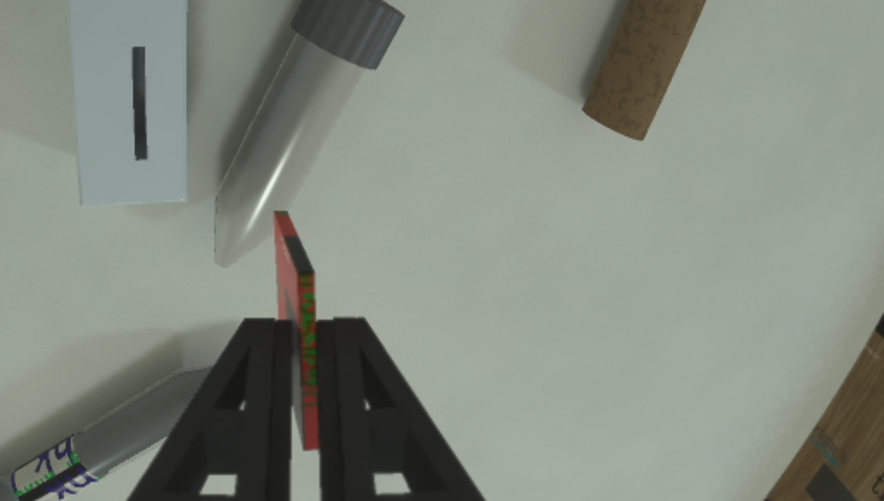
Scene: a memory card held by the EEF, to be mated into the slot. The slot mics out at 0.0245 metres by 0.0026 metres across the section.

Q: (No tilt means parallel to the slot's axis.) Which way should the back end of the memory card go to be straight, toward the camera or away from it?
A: Away from the camera, by 18.1°.
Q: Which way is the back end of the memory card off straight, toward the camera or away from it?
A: Toward the camera, by 18.1°.
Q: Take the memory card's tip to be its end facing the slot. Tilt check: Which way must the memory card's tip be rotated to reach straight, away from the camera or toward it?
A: The tip must be rotated 18.1° toward the camera.
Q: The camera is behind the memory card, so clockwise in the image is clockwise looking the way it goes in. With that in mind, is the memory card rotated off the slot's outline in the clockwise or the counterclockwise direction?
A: It's rotated off in the counterclockwise direction.
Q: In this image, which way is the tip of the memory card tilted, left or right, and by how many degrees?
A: Right, 3.0 degrees
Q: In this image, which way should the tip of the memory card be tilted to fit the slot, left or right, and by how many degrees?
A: Left, 3.0 degrees
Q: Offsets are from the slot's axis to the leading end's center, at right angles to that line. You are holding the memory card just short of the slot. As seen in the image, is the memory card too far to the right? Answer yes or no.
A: Yes
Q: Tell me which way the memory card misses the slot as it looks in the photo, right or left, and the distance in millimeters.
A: Right, 18 millimeters
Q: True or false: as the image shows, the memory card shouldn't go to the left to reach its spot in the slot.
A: False
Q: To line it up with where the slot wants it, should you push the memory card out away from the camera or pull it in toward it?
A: Pull in
